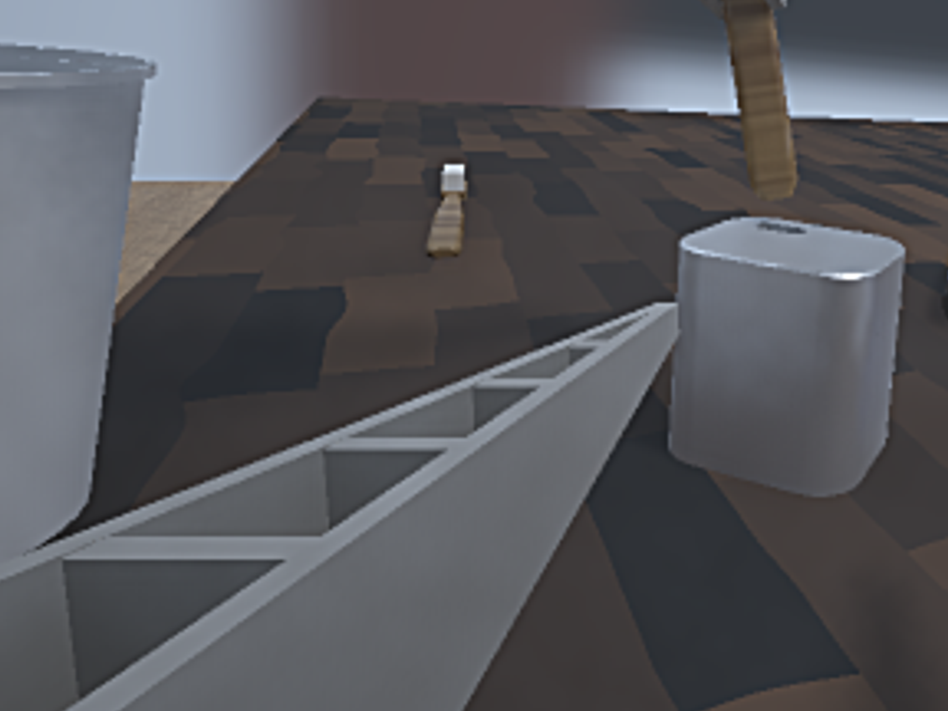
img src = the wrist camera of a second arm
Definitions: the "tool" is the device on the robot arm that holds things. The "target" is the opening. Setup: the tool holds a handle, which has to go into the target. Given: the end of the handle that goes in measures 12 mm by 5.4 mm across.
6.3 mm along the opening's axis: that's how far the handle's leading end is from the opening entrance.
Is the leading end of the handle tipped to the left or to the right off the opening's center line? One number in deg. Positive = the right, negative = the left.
13

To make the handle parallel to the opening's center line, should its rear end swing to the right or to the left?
Right

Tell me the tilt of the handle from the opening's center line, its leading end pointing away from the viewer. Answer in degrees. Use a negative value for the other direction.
-6

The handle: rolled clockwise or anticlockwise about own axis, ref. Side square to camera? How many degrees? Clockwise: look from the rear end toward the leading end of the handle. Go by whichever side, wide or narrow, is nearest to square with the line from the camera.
Unclear from this view: probably between 18 degrees clockwise and 14 degrees anticlockwise. A closer look or another angle would help.

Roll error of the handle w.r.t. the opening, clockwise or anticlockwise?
Anticlockwise

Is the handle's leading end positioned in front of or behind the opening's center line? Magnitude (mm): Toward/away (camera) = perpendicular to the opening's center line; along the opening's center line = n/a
Can't tell exactly from this view: somewhere between 3 mm behind and 18 mm behind. I'd look again from closer, or from another side.
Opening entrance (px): (779,228)
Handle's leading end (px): (776,198)
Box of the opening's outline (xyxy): [753, 222, 806, 233]
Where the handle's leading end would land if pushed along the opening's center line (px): (775,223)
